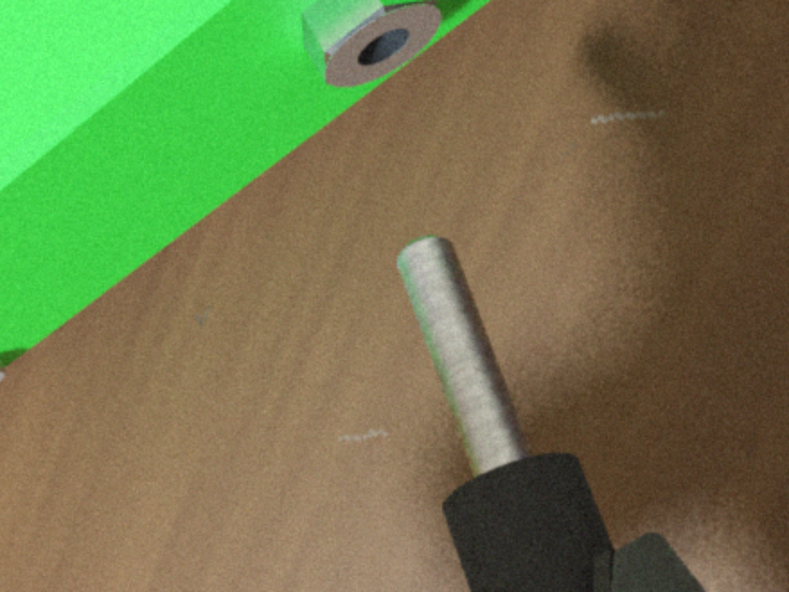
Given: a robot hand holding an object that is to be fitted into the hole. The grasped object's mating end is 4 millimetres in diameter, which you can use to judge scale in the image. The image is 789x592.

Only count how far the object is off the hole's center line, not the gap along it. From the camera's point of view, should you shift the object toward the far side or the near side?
The far side
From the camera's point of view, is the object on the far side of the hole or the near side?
The near side
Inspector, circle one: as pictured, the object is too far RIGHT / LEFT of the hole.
Left
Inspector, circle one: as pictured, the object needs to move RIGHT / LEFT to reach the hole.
Right
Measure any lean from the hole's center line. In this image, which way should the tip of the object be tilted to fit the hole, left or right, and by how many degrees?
Left, 9 degrees
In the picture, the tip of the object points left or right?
right
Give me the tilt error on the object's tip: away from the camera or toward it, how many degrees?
Away from the camera, 18°
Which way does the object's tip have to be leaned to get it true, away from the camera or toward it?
Toward
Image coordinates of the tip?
(422, 247)
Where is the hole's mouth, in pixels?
(383, 46)
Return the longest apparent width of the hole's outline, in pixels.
59 px
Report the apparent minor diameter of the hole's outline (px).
24 px
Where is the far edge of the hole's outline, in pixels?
(388, 57)
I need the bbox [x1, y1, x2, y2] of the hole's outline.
[357, 27, 409, 65]
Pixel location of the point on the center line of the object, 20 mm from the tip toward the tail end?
(521, 514)
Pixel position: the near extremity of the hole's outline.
(377, 35)
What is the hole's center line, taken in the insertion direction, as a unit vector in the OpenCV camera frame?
[-0.51, -0.86, -0.01]
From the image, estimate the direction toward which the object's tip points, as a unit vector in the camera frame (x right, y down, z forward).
[-0.35, -0.89, 0.30]
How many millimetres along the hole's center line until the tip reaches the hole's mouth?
15.5 mm
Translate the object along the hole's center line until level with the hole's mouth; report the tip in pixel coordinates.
(304, 49)
